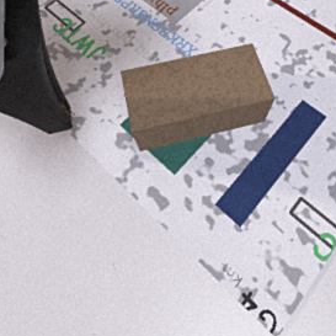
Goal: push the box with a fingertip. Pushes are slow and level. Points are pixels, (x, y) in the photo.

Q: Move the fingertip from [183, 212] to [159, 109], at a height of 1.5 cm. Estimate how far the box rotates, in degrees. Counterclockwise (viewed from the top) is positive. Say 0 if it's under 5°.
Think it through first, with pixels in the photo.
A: In the photo, it goes mostly up.
The center of mass is at [196, 97].
The push's line passes left of the center of mass.
Pushing up, left of the center of mass, turns it clockwise.
Answer: -30
